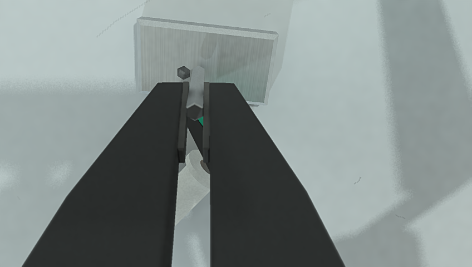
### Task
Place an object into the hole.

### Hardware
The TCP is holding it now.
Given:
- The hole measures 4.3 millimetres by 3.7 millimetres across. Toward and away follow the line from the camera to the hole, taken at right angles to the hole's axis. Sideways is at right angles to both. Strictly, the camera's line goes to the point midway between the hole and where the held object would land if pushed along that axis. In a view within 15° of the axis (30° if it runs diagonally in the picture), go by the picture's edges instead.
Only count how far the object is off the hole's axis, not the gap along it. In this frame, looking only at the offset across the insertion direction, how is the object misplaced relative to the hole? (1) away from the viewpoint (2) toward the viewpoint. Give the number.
2
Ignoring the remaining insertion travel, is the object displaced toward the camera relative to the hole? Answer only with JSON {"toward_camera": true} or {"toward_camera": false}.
{"toward_camera": true}
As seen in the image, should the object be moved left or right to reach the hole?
Left
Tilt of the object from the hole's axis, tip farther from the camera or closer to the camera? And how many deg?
Farther, 3°
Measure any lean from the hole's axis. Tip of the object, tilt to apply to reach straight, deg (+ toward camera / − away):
3°
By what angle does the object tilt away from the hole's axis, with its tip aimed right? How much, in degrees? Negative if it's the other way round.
-3
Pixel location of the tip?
x=198, y=71
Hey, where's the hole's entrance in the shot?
x=183, y=72
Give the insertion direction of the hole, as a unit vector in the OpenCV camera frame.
[-0.02, -0.44, 0.90]
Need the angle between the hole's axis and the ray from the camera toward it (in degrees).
18°
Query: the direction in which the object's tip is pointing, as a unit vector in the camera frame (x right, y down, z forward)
[-0.08, -0.42, 0.90]
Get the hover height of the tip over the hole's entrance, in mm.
2 mm
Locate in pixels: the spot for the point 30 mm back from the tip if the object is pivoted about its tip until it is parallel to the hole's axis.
x=186, y=111
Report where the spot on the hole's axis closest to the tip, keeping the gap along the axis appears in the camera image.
x=182, y=75
